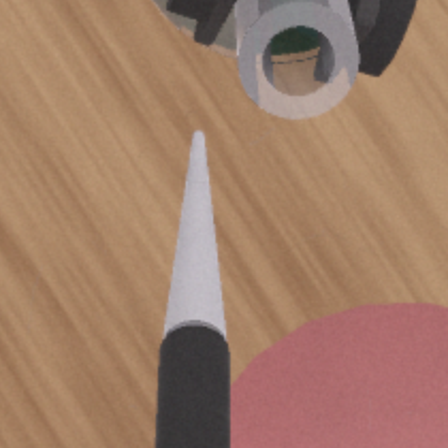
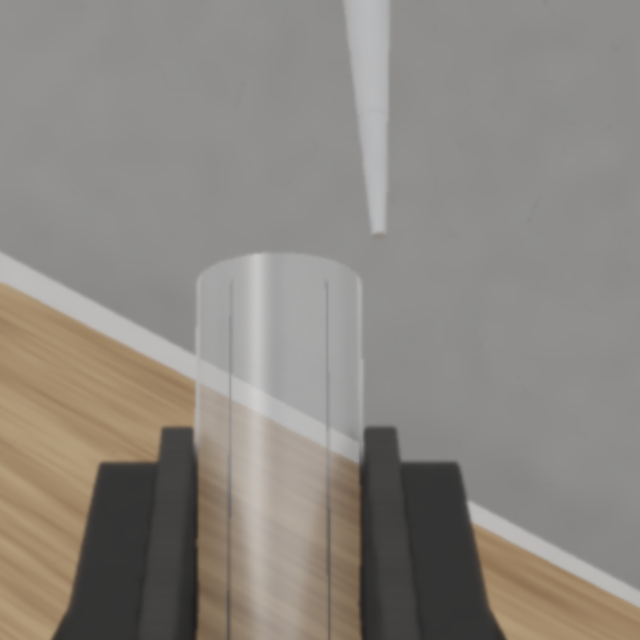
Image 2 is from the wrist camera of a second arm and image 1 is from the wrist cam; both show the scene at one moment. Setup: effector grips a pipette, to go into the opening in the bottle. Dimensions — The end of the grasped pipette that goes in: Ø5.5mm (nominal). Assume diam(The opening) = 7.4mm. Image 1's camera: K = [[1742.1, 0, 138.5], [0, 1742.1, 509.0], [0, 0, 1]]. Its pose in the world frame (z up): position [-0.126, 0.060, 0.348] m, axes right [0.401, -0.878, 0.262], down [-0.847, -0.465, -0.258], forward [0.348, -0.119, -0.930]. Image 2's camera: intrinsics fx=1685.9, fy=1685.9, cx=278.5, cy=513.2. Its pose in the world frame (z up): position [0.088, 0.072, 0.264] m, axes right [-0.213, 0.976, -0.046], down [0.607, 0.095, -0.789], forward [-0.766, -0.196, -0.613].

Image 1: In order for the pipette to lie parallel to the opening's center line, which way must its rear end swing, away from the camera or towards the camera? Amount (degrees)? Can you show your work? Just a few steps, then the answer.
If it were straight, the pipette would be seen about 22° from end-on
It's seen about 29° from end-on
Its rear end leans 29 - 22 = 7° away from the camera, so its leading end points towards the camera
=> Towards, 7 deg
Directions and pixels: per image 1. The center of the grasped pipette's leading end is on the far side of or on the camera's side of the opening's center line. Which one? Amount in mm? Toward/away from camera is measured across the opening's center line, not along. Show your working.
Image 1: leading end at (198, 136), opening at (298, 61)
Image 2: leading end at (379, 235), opening at (279, 285)
Let g be the gap along the axis, d the offset away from image 1's camera, and s the offset to the right in image 1
s ≈ -10.5 mm
In image 1 it looks 5.5 mm out along the axis: 0.34 g + 0.94 d + 0.08 s = 5.5
In image 2 it looks 4.0 mm out along the axis: 0.93 g - 0.34 d + 0.15 s = 4.0
Solving: g = 7.5 mm, d = 4.0 mm
=> Far side, 4.0 mm
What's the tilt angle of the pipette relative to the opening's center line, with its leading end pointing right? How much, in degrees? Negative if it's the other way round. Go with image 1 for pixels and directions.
1
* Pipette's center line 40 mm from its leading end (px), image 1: (194, 374)
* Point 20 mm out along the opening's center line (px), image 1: (309, 137)
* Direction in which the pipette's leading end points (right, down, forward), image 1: [0.04, -0.65, 0.76]
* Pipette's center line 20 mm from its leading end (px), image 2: (368, 28)
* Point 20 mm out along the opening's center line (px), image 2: (279, 45)
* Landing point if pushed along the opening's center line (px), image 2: (380, 321)
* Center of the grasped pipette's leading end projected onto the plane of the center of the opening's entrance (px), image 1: (198, 108)
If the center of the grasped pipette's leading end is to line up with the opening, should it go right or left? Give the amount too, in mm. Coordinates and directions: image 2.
Left, 7.8 mm
